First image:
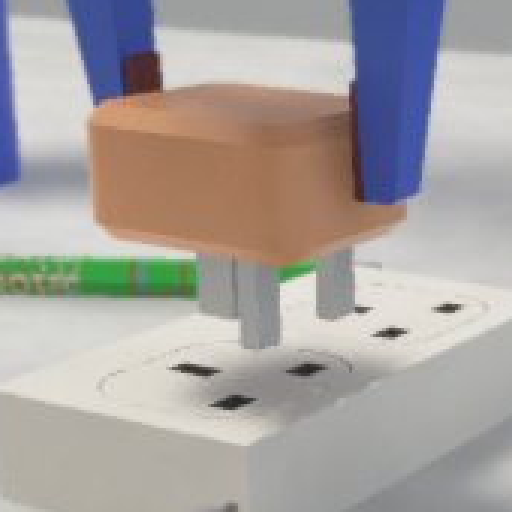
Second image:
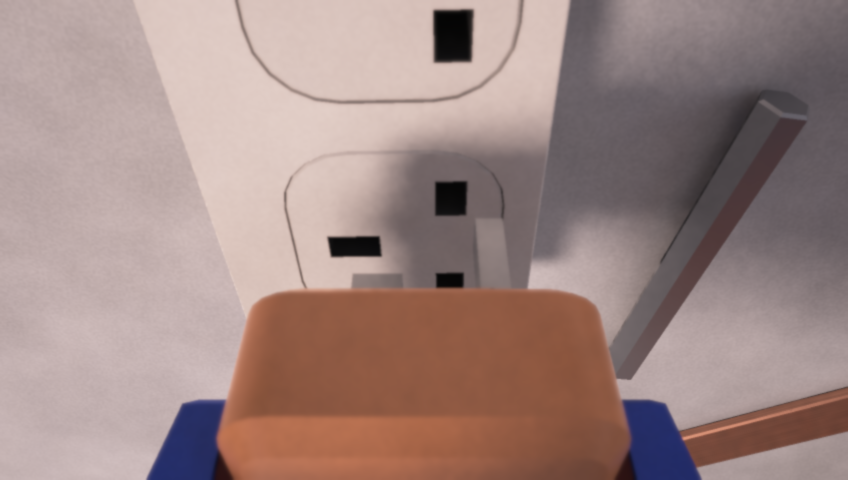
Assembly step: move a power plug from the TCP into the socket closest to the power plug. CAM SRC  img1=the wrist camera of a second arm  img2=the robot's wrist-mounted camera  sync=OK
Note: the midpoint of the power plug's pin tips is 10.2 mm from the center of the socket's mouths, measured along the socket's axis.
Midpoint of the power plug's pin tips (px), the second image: (424, 279)
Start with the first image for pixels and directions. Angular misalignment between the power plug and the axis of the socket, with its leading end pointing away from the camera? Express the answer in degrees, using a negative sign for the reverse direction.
0
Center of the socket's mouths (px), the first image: (228, 376)
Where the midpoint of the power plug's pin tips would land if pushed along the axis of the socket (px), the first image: (258, 377)
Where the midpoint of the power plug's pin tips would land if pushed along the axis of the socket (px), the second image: (424, 235)
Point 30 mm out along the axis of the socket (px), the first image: (220, 211)
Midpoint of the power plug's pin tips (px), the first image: (256, 322)
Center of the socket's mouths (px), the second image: (396, 246)
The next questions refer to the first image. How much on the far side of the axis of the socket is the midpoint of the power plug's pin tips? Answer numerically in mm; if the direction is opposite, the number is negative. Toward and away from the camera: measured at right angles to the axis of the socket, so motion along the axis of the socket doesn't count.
-1.0
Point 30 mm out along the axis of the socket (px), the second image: (390, 394)
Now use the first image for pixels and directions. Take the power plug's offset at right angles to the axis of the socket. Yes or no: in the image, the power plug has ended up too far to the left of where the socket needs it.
No
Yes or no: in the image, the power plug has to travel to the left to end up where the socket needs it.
Yes
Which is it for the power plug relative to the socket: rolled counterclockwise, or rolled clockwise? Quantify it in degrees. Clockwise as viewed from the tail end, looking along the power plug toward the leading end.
1 degree clockwise
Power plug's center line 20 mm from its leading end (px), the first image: (252, 211)
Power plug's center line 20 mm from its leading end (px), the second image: (424, 385)
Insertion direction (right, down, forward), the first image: [-0.02, 0.92, 0.39]
